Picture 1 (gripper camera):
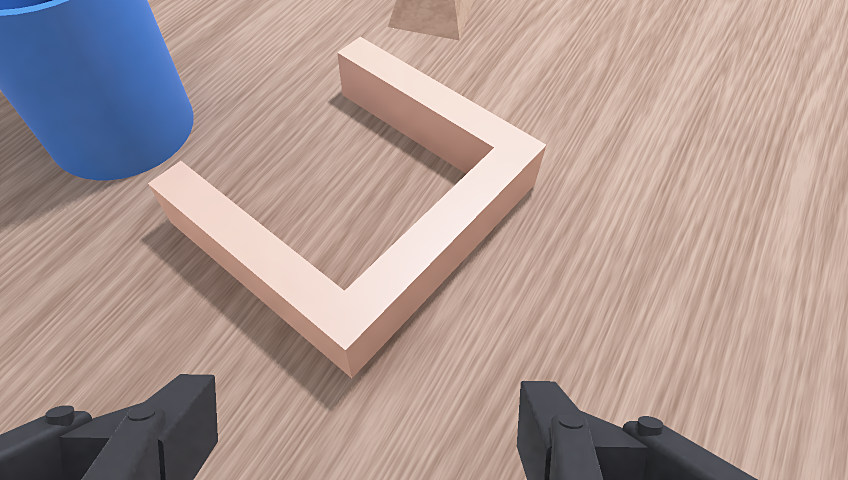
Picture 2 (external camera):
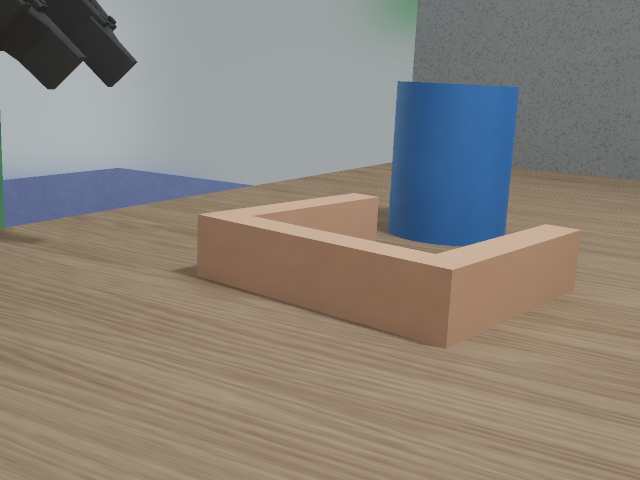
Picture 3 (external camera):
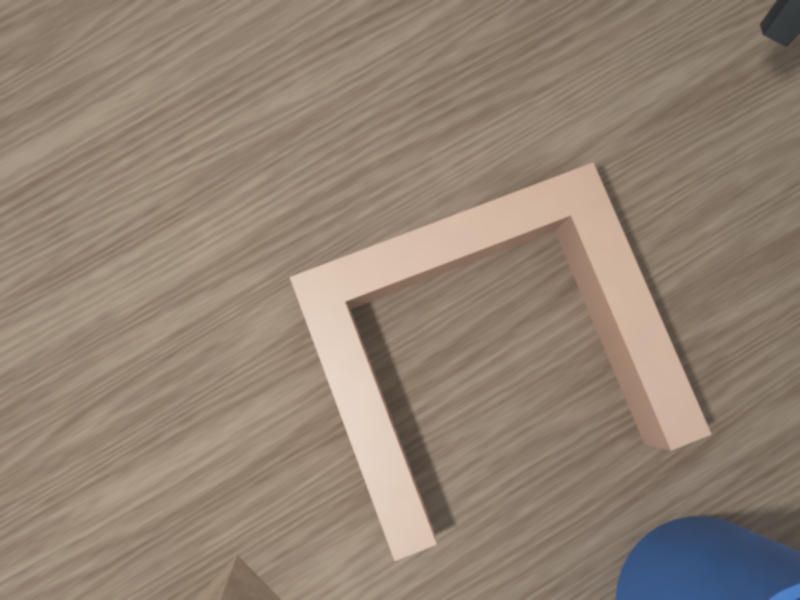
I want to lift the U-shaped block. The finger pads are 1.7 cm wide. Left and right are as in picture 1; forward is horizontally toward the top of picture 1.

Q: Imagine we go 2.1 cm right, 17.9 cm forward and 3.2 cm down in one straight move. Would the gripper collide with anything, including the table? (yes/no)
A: no
